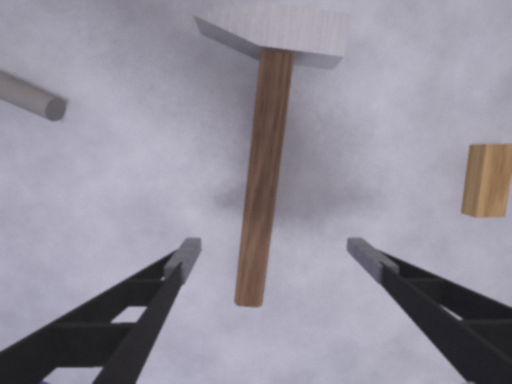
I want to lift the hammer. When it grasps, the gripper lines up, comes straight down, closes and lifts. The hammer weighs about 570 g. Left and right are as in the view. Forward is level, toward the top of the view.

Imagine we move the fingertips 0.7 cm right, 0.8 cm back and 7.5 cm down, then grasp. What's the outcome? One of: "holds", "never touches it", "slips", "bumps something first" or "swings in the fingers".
swings in the fingers
